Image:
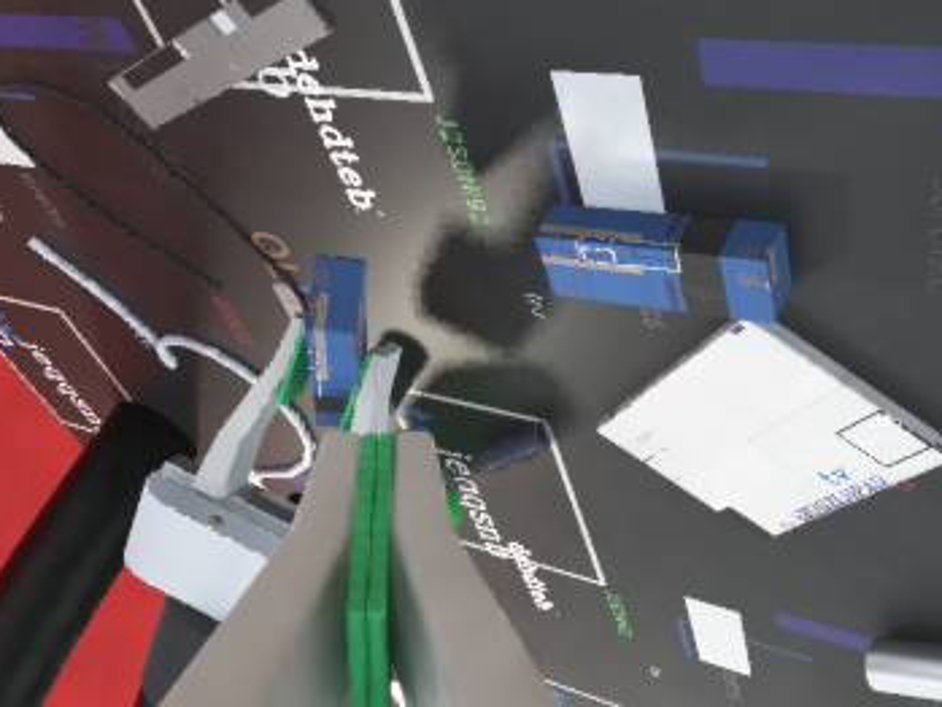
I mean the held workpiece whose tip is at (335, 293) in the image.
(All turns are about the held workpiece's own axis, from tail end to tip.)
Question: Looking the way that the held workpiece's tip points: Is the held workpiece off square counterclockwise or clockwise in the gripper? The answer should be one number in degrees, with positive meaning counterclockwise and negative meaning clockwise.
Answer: -22
